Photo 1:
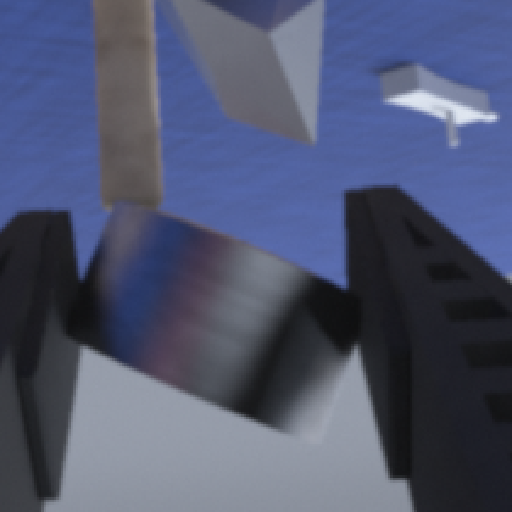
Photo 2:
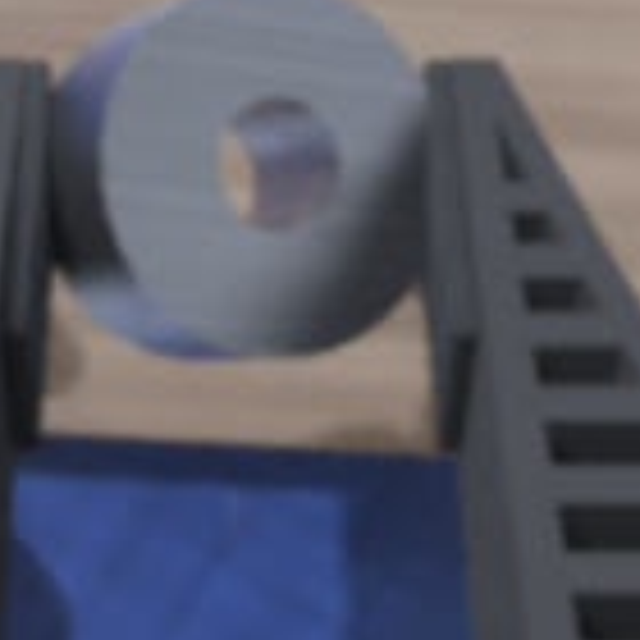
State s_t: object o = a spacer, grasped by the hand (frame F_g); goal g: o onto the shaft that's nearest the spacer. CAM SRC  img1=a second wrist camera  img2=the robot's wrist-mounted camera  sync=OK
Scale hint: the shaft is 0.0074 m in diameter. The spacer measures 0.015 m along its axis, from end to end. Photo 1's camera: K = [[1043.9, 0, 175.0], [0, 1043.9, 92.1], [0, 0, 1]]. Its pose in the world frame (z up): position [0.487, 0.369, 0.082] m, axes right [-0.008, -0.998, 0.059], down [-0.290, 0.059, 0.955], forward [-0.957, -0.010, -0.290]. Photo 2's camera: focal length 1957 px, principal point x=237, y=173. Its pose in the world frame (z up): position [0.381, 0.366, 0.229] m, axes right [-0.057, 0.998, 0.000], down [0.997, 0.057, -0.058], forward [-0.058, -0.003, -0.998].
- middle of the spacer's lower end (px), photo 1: x=240, y=253
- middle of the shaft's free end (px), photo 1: x=132, y=207
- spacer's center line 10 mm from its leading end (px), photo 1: x=205, y=340
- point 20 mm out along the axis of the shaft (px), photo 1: x=140, y=384
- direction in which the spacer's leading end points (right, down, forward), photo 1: [0.38, -0.90, 0.20]
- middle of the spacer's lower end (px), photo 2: x=198, y=183
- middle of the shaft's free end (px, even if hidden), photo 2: x=338, y=115
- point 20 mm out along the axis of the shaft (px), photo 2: x=352, y=92
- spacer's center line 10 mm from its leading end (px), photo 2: x=251, y=171
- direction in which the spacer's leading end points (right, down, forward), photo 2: [-0.44, 0.09, 0.89]
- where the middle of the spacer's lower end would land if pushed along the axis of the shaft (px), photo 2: x=199, y=187
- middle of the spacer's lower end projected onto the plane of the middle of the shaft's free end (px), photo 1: x=235, y=189

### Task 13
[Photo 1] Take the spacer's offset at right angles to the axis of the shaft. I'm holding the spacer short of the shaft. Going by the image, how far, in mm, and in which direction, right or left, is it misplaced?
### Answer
11.8 mm, right

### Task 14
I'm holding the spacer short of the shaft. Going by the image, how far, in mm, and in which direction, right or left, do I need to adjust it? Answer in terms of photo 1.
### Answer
11.8 mm, left

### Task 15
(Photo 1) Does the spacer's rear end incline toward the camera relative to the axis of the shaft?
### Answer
no

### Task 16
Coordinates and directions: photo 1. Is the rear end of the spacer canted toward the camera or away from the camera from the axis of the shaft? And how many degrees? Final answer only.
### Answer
4.1 degrees away

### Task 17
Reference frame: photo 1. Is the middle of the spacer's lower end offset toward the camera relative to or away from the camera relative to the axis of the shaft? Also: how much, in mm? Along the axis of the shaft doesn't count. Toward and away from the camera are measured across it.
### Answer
6.9 mm toward

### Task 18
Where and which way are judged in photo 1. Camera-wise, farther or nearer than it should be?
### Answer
Nearer

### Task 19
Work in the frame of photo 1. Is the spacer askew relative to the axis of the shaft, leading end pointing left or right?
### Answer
right

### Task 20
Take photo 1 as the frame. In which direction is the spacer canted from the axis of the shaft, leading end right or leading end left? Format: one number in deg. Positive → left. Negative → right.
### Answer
-26.0
